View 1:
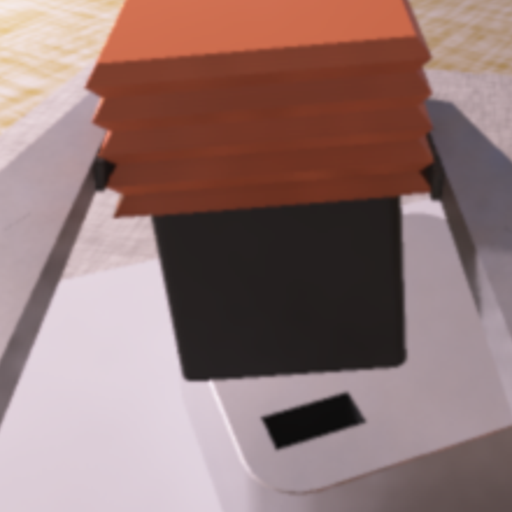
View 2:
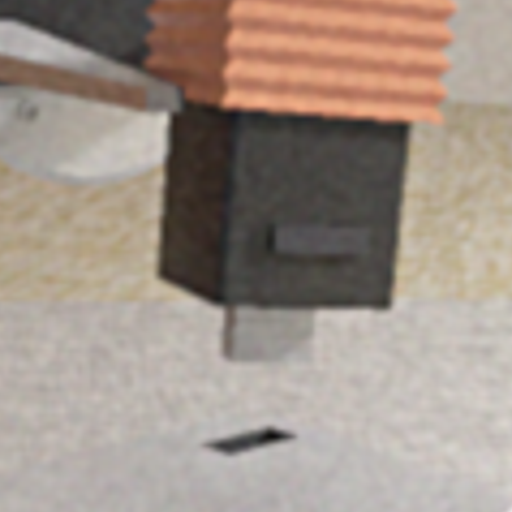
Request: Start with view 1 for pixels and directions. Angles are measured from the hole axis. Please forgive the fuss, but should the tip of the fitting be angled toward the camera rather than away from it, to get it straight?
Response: Yes
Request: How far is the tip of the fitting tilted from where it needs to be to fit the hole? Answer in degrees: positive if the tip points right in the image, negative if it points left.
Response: +4.6°
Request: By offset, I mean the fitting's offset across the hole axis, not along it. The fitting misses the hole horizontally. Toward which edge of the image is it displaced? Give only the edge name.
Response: left
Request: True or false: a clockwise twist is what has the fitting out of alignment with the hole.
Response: True
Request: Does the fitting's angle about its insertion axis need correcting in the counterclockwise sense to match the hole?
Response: Yes.
